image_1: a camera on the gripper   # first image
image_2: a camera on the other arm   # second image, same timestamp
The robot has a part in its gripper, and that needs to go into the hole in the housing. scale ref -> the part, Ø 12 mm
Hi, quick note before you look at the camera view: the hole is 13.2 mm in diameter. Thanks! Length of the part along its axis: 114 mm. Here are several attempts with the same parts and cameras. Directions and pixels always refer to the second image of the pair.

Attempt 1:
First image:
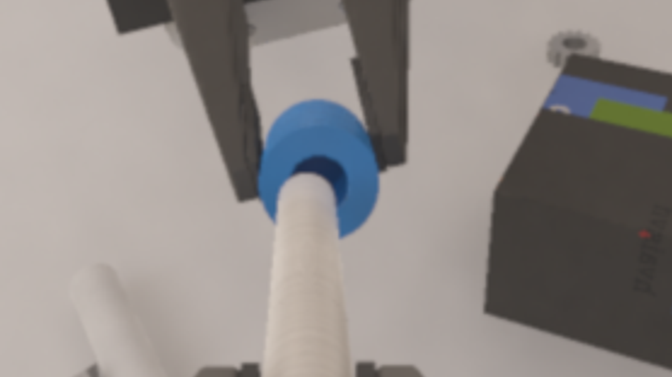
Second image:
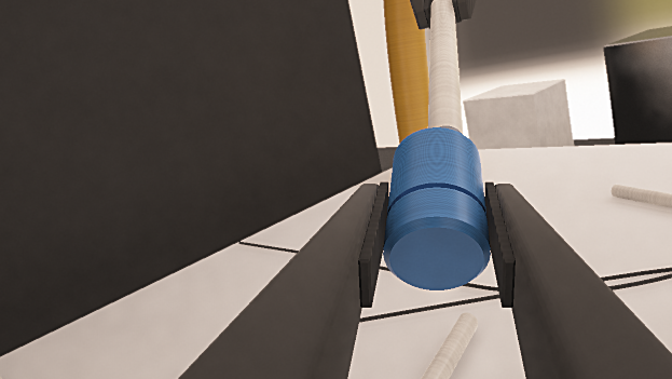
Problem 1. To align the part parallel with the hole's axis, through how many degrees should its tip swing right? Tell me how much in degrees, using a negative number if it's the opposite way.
0
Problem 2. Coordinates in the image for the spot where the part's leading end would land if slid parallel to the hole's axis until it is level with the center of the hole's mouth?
(446, 163)

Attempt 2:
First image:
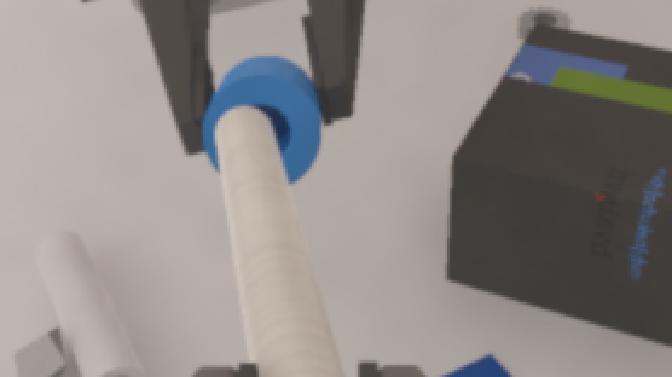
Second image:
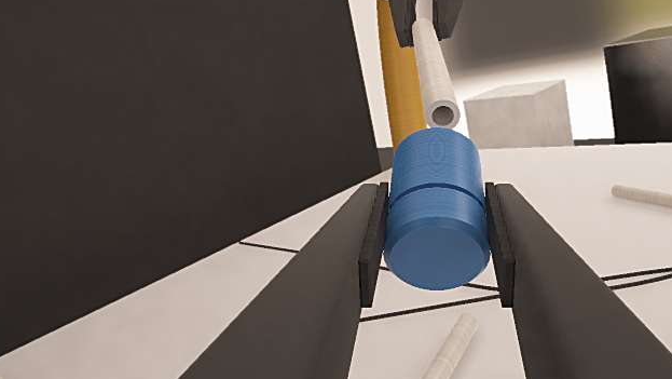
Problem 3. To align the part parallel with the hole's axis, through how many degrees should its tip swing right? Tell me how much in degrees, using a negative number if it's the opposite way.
-5
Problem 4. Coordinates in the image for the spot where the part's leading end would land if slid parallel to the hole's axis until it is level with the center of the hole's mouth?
(443, 151)

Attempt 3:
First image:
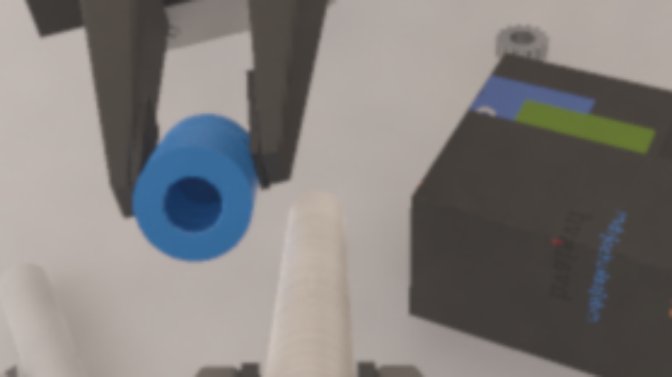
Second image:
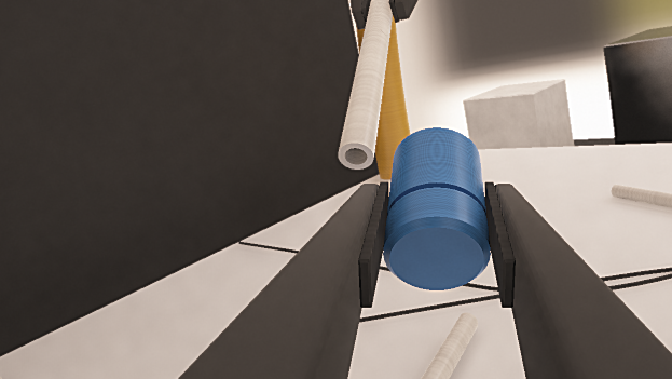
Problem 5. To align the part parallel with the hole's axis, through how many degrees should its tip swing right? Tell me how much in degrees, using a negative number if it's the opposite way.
-1
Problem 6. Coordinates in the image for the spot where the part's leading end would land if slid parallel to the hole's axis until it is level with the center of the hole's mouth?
(351, 178)

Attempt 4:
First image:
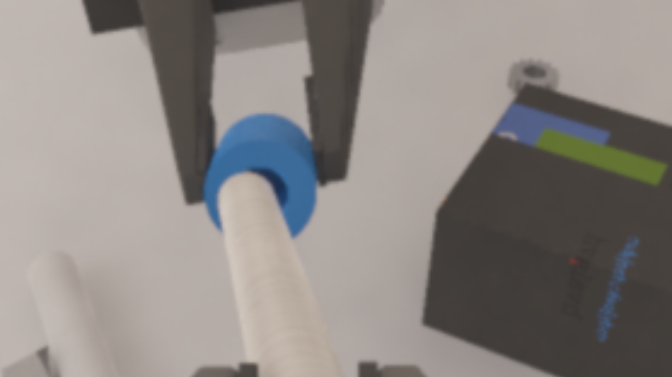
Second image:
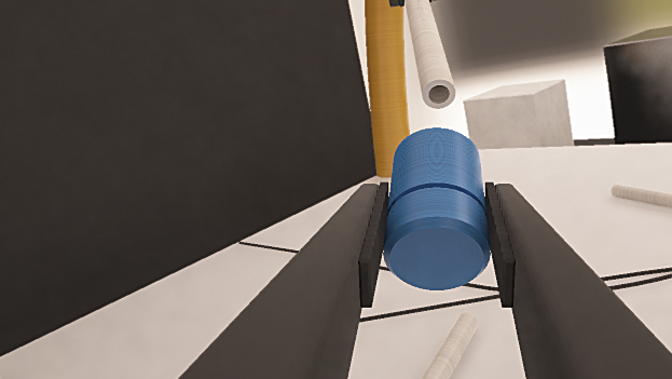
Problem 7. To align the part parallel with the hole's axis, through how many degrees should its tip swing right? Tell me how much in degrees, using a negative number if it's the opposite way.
-7
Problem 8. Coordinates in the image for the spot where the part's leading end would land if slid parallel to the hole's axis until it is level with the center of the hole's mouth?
(439, 146)

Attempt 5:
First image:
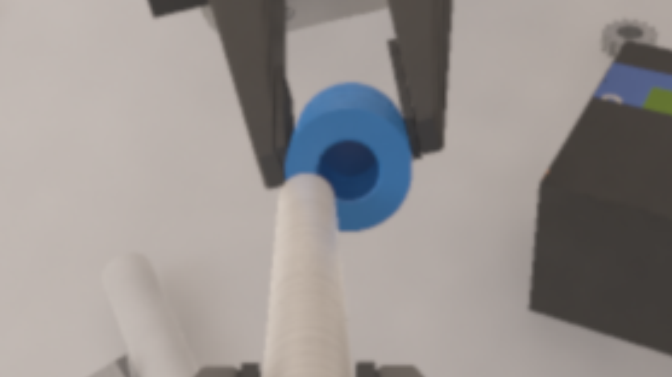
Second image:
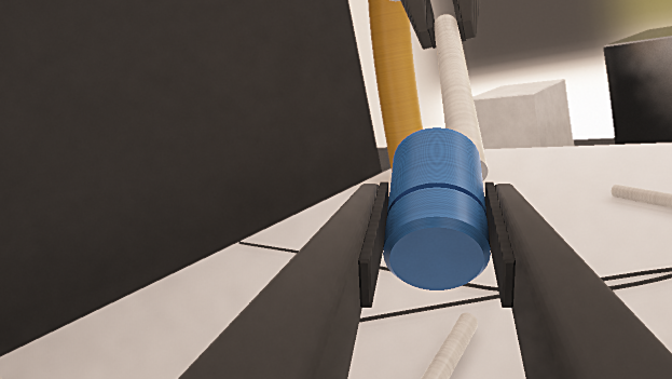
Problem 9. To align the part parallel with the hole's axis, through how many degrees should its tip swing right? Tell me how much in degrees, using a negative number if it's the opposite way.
-3
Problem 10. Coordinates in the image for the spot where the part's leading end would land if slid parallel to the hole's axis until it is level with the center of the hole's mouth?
(469, 173)
